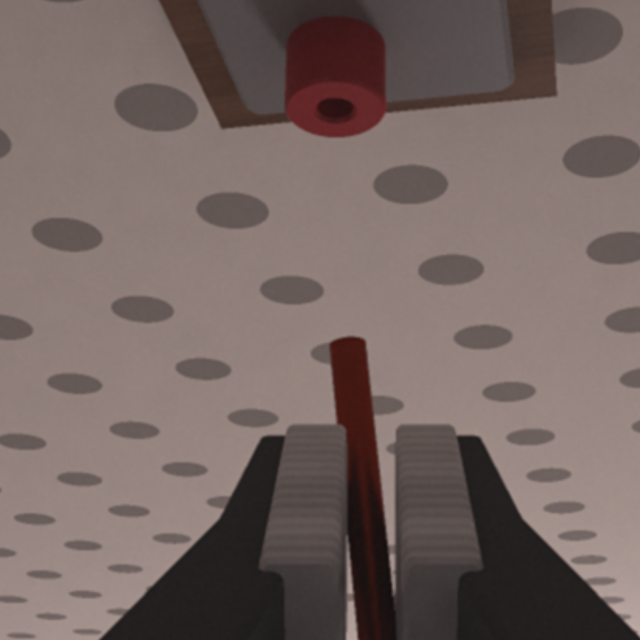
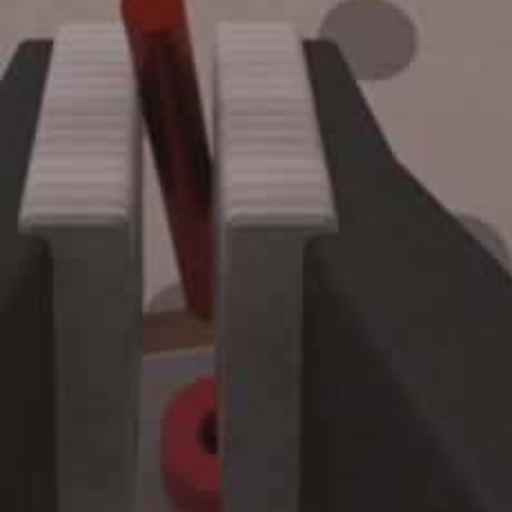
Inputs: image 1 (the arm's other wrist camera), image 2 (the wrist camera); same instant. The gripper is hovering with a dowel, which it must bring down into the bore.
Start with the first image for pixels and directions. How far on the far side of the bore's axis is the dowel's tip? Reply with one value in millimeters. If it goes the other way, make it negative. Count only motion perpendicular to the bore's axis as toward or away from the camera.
-0.3
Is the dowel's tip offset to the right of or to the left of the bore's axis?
right
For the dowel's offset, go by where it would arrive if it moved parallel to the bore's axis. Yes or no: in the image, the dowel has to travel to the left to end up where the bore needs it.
Yes
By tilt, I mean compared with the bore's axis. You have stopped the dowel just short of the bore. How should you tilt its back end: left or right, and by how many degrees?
Left, 6°
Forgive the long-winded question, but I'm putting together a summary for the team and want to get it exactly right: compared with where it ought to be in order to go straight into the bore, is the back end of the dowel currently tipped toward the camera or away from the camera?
Away
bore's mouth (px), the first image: (335, 110)
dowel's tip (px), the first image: (347, 343)
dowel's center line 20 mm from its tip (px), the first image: (364, 504)
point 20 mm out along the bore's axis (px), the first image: (333, 244)
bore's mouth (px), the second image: (223, 433)
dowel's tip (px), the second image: (210, 298)
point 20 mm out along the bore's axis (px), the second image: (227, 357)
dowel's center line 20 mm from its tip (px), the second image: (187, 186)
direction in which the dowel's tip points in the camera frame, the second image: [0.10, 0.61, 0.78]
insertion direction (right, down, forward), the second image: [0.00, 0.59, 0.81]
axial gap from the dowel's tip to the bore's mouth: 33.7 mm
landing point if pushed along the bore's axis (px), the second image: (205, 435)
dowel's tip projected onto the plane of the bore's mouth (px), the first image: (349, 109)
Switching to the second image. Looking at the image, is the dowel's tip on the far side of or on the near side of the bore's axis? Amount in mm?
0.3 mm to the near side
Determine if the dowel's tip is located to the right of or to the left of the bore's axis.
left
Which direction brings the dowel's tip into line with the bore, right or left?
right
